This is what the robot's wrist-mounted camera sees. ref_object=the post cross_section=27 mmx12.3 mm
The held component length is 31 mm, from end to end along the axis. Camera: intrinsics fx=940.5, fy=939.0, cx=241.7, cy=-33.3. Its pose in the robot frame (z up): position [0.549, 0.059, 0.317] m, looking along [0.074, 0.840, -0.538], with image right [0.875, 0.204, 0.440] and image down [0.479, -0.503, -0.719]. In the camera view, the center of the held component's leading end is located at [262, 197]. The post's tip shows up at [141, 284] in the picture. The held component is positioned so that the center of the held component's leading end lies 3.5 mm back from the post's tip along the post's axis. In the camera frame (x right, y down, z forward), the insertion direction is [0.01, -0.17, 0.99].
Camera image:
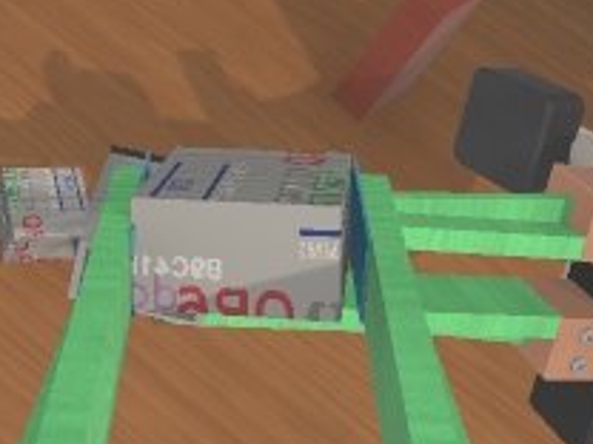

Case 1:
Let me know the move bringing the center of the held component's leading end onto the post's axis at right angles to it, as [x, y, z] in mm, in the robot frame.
[-11.1, -11.7, -26.2]

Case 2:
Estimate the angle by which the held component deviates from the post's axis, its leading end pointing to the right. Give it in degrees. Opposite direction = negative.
9.3

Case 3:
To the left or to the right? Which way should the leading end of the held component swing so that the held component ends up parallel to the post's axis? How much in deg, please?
9.3° left

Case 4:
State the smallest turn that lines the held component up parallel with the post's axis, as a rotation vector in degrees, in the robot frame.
[1, 4, 9]

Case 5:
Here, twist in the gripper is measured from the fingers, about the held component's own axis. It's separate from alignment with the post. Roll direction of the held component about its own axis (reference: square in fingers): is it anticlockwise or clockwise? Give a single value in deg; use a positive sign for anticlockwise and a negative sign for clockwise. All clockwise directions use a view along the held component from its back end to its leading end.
2.1

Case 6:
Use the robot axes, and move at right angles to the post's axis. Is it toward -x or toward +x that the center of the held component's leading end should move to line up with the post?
-x

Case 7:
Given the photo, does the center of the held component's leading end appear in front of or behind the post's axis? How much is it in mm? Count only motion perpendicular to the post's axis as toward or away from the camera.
22 mm in front

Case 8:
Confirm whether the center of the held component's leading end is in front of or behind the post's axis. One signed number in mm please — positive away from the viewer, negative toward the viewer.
-22

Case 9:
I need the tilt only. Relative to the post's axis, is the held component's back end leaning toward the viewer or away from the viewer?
Toward

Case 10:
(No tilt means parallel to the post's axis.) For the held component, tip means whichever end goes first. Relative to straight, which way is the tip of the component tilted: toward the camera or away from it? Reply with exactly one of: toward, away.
away

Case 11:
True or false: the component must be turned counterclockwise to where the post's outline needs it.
False
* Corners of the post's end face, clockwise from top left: [79, 241], [215, 270], [201, 326], [67, 298]
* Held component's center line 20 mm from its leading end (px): [246, 233]
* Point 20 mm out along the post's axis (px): [127, 341]
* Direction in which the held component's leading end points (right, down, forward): [0.16, -0.07, 0.99]
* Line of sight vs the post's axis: 29.0°
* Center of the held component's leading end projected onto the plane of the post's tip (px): [262, 189]
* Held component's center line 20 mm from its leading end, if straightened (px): [263, 245]
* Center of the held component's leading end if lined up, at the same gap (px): [139, 293]
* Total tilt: 10.4°
